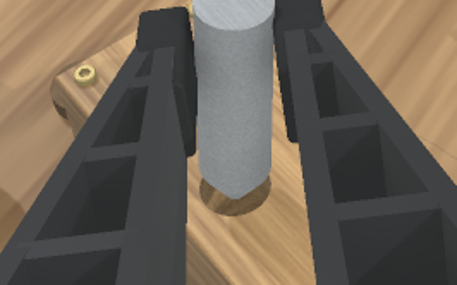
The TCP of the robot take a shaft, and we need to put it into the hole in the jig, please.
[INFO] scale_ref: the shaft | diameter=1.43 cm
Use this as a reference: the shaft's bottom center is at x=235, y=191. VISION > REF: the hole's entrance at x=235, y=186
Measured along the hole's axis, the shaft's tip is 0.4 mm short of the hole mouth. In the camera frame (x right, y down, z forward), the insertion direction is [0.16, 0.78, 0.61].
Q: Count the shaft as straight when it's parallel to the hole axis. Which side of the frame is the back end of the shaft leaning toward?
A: Right

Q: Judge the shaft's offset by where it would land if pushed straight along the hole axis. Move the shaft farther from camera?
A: Yes
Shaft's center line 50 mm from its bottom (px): x=233, y=6
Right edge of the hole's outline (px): x=270, y=178
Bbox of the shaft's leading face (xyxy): [225, 183, 244, 199]
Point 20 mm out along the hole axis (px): x=221, y=120
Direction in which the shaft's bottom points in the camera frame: [0.03, 0.79, 0.61]
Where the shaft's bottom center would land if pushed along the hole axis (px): x=235, y=192
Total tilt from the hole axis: 7°
